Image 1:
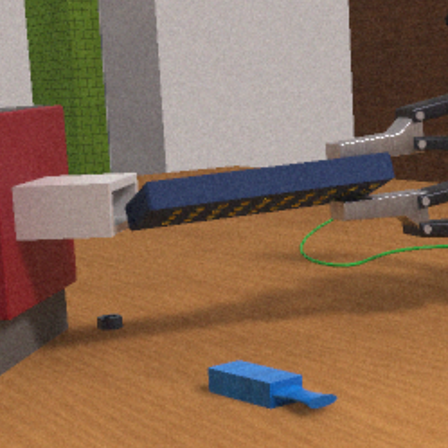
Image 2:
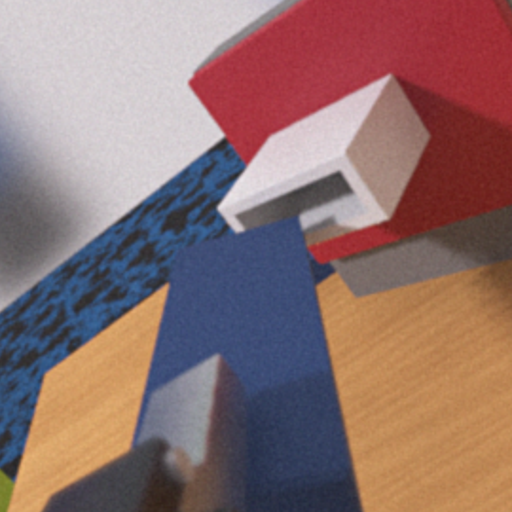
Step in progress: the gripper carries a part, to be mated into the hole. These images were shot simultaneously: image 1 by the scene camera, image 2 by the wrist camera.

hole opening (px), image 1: (125, 203)
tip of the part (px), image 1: (136, 207)
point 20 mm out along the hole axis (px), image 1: (163, 202)
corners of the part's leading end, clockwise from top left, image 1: (143, 185), (148, 208), (129, 228), (124, 206)
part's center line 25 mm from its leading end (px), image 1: (184, 201)
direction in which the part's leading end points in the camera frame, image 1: [-0.92, 0.15, -0.35]
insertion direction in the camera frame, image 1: [-0.99, 0.03, 0.16]
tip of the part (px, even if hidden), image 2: (242, 249)
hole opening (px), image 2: (297, 213)
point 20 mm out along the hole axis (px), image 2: (274, 250)
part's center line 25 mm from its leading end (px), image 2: (242, 278)
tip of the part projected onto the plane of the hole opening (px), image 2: (254, 230)
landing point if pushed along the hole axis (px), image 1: (115, 208)
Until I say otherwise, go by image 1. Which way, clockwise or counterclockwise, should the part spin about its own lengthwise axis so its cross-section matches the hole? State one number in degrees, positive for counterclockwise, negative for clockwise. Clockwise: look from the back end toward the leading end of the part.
19
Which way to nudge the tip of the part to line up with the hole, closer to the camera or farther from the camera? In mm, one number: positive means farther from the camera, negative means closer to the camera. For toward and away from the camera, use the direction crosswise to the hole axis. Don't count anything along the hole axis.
19.5
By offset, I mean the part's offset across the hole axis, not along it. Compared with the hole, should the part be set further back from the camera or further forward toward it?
Further back
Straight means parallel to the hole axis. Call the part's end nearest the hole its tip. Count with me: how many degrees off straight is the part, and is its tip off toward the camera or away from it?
31 degrees, toward the camera.
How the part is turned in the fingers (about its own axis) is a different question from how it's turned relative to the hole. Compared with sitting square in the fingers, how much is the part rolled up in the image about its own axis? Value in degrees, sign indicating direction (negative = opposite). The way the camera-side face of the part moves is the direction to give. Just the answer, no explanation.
19
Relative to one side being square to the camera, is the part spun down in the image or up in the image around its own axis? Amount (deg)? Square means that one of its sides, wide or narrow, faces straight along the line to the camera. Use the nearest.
13° up
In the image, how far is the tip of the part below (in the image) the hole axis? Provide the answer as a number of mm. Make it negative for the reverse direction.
2.1
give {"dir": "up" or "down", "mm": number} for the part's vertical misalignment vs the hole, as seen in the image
{"dir": "down", "mm": 2.1}
